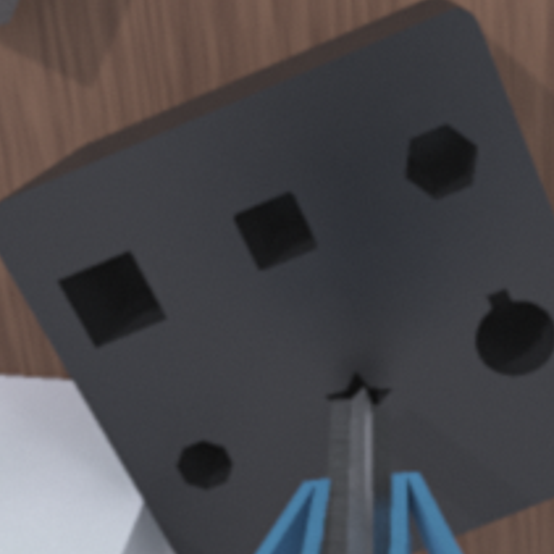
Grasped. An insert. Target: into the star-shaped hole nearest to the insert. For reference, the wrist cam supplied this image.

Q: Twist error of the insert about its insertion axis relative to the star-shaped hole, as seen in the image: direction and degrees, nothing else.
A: clockwise 18.1°
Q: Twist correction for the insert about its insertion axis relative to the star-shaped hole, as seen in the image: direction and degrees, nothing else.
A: counterclockwise 18.1°
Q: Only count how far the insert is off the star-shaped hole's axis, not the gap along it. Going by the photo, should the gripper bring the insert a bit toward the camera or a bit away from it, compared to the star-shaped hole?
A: A bit away from the camera, 1.2 mm.
